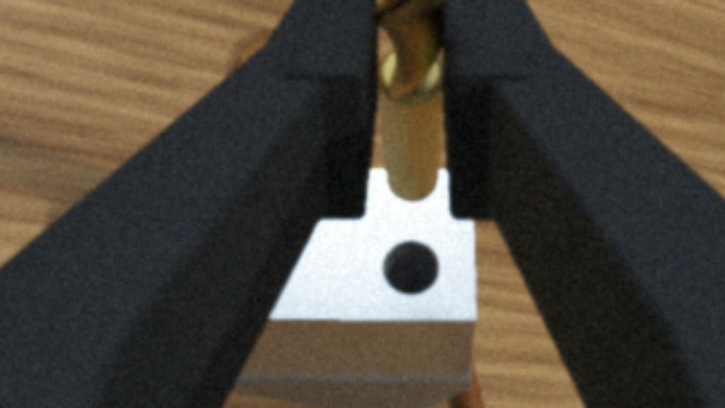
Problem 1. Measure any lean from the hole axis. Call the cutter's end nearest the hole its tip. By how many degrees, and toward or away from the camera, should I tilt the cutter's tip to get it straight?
8 degrees, toward the camera.
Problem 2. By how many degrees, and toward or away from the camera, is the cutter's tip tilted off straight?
8 degrees, away from the camera.
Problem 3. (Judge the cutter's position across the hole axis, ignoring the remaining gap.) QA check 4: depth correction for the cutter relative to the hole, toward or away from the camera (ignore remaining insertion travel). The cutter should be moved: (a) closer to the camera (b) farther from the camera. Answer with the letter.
a
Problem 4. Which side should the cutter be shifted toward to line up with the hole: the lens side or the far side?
the lens side
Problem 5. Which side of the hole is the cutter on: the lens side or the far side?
the far side
